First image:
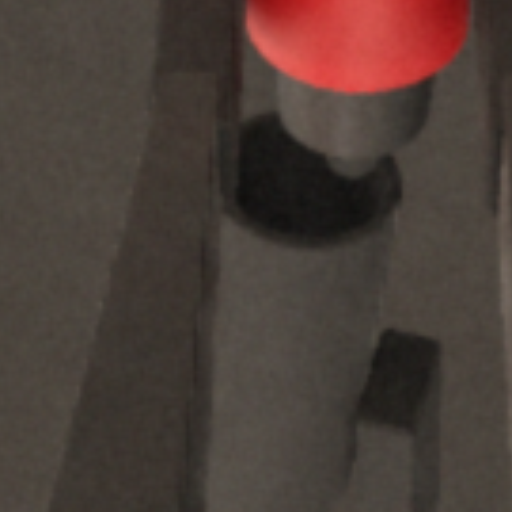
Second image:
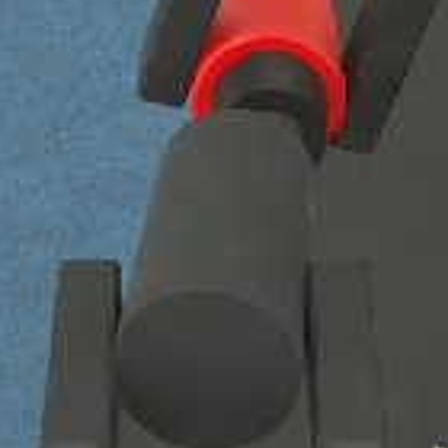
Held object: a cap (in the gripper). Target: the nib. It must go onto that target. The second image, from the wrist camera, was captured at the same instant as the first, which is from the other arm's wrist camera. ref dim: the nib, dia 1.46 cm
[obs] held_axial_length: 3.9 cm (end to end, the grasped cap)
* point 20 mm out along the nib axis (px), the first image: (345, 317)
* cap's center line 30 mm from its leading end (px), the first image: (272, 400)
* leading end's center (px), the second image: (236, 178)
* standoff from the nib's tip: 3.1 mm
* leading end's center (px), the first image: (305, 175)

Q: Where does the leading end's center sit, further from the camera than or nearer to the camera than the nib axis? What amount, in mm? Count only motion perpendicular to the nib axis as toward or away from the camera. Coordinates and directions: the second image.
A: nearer, 0.3 mm
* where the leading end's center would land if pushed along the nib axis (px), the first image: (306, 149)
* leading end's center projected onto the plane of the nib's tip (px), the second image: (236, 165)
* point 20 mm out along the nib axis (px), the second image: (279, 258)
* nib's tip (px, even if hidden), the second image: (273, 165)
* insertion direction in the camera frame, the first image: [0.03, -0.85, -0.53]
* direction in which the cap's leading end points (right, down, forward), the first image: [0.12, -0.84, -0.53]

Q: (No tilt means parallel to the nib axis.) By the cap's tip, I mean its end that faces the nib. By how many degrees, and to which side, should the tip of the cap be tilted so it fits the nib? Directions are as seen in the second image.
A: 5° to the left

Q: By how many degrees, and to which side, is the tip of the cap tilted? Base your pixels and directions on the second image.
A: 5° to the right

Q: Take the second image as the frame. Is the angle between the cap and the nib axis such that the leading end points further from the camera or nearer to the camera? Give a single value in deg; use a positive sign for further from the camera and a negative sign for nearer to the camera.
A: +2
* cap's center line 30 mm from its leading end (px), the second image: (213, 322)
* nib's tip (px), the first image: (351, 159)

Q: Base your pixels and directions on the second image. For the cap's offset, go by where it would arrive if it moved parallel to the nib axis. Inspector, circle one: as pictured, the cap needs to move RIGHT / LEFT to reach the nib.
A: Right

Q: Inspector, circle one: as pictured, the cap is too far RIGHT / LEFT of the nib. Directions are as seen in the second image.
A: Left

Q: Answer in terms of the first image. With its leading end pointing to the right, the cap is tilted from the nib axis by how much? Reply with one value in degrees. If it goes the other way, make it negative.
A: +5
